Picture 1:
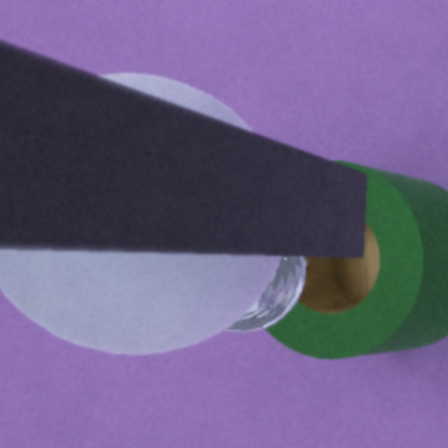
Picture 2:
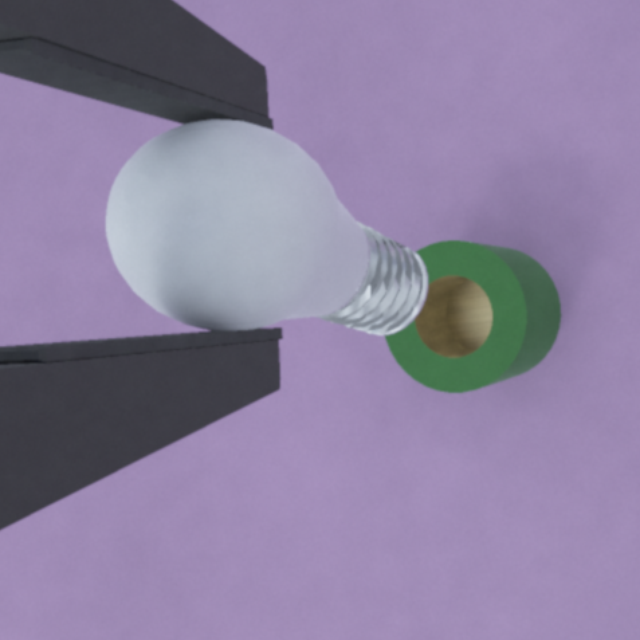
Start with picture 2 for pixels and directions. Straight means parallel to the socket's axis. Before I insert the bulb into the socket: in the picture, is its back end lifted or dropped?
Lifted

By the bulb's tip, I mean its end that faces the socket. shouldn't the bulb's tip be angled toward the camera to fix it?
no

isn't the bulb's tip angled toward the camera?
yes

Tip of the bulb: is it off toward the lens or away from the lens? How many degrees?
Toward the lens, 10°

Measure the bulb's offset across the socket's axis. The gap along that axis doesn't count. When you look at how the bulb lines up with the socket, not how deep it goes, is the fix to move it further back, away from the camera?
Yes

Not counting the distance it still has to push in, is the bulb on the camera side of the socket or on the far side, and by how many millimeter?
On the camera side, 2 mm.

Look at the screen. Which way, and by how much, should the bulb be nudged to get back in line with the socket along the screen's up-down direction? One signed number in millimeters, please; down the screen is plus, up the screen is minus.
+5 mm

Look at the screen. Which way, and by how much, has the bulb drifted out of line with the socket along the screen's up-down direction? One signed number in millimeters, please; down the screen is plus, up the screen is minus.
-5 mm

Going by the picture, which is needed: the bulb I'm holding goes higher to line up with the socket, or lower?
lower
